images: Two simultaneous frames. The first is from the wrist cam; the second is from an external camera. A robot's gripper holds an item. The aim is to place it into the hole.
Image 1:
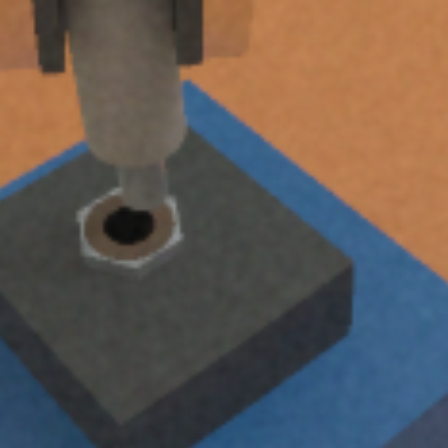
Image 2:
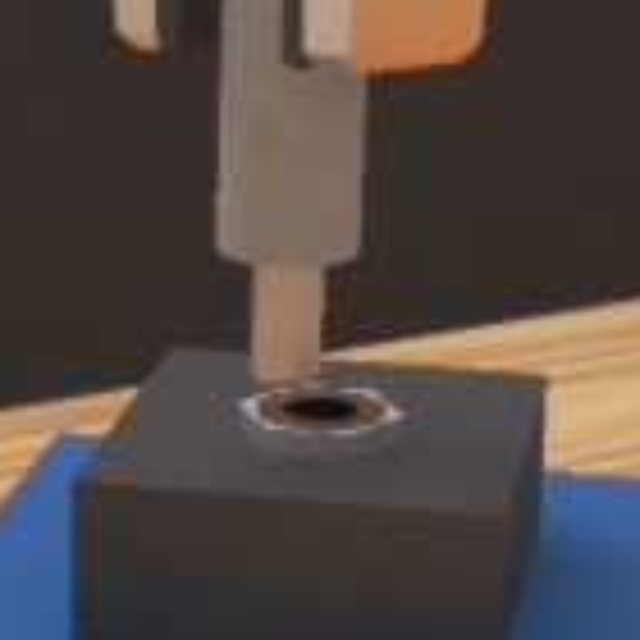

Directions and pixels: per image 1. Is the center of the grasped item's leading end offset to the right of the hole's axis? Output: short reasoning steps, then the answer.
Tip at [145, 197], hole at [129, 225]
Gap along the axis ≈ 2.3 mm
Pushed straight in, it lands at [147, 210]
Its miss has a component of 19.6 px right
Scale that way ≈ 8.6 px/mm
Offset = 19.6 / 8.6 = 2.3 mm
Final answer: yes
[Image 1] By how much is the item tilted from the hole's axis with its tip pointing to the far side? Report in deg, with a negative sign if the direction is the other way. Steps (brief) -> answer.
If it were straight, the item would be seen about 43° from end-on
It's seen about 43° from end-on
Its tail end leans 43 - 43 = 0°
Final answer: 0
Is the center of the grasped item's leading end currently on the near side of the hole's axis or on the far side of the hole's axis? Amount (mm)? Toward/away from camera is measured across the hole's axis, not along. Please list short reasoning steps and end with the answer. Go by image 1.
Image 1: tip at [145, 197], hole at [129, 225]
Image 2: tip at [284, 381], hole at [320, 409]
Let g be the gap along the axis, d the offset away from image 1's camera, and s the offset to the right in image 1
s ≈ 2.3 mm
In image 1 it looks 2.9 mm out along the axis: 0.66 g + 0.75 d - 0.01 s = 2.9
In image 2 it looks 2.2 mm out along the axis: 0.95 g - 0.24 d + 0.2 s = 2.2
Solving: g = 2.3 mm, d = 1.9 mm
Final answer: 1.9 mm to the far side
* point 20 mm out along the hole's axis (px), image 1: [111, 100]
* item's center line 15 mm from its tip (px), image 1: [131, 104]
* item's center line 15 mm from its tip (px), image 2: [289, 198]
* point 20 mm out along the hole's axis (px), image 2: [326, 164]
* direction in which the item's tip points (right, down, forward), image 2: [-0.01, 0.95, 0.33]
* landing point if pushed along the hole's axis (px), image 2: [283, 408]
